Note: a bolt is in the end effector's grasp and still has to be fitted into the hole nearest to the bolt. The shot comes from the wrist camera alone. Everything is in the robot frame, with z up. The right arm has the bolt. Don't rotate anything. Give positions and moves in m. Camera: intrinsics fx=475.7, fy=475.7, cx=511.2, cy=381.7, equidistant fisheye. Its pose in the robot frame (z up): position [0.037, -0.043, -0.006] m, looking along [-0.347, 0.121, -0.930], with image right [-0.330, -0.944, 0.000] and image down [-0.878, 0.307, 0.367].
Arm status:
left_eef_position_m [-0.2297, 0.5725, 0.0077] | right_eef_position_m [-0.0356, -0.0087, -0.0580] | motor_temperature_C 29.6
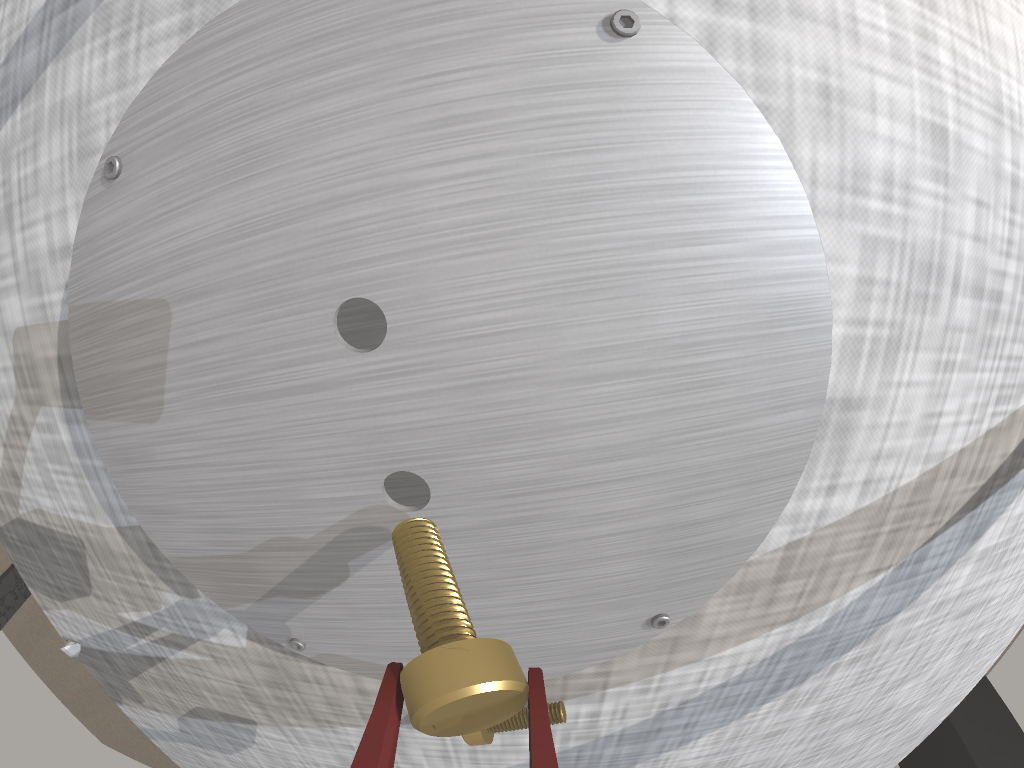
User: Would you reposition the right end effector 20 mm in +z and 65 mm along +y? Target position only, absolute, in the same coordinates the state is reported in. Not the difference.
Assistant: [-0.0356, 0.0563, -0.0380]
